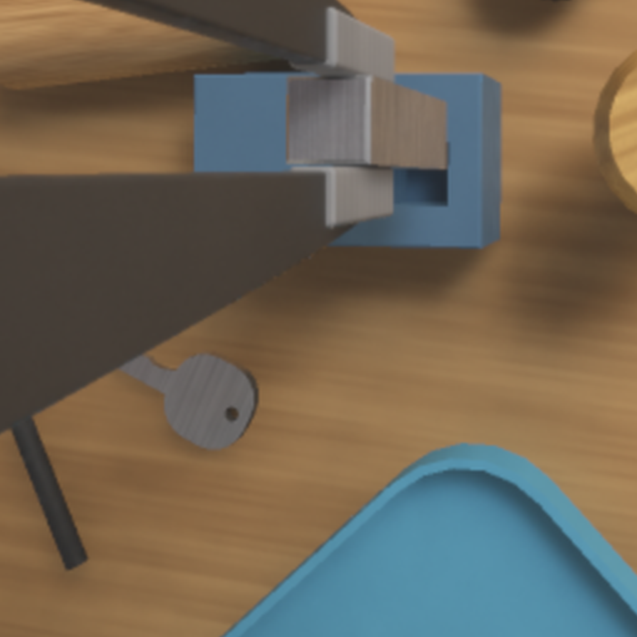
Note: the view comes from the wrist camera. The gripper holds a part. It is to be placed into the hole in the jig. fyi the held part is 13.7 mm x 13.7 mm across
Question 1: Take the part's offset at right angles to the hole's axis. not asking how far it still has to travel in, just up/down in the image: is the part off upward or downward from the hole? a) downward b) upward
b
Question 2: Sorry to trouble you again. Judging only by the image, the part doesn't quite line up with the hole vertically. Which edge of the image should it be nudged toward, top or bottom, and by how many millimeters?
Bottom, 8 mm
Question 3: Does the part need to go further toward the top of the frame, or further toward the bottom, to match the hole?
Further toward the bottom
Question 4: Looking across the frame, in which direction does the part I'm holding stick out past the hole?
To the right.
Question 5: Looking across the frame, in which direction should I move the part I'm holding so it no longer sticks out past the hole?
To the left.
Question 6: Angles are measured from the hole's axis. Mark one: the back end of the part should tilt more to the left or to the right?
right
